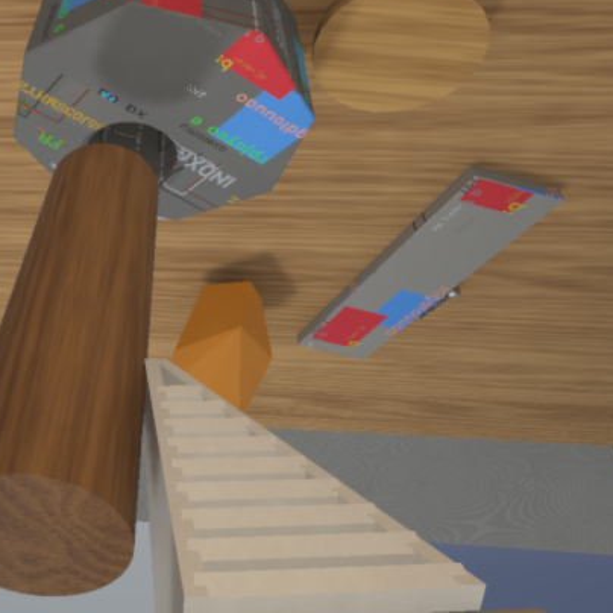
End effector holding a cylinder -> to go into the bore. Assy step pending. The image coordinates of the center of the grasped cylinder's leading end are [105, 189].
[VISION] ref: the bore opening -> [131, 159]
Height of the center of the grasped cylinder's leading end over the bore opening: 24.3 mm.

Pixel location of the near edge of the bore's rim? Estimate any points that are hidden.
[136, 127]
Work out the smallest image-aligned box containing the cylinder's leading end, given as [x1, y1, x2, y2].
[51, 143, 158, 233]
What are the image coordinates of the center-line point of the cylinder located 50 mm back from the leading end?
[68, 366]
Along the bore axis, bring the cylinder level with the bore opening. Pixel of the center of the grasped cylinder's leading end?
[115, 117]
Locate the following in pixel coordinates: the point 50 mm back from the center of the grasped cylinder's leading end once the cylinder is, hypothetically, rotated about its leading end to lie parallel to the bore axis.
[71, 413]
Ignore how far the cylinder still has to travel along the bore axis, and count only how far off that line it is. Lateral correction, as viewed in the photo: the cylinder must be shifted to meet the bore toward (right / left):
Right
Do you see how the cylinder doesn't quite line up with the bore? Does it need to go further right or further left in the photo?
It needs to go further right.
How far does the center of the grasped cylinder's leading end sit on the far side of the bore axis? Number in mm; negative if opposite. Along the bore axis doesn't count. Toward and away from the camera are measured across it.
-15.8
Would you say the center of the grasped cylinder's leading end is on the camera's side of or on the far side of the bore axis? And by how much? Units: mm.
camera's side, 15.8 mm
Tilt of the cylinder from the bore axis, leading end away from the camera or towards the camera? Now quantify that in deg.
away, 16°
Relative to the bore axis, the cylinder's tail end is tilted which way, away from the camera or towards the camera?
towards
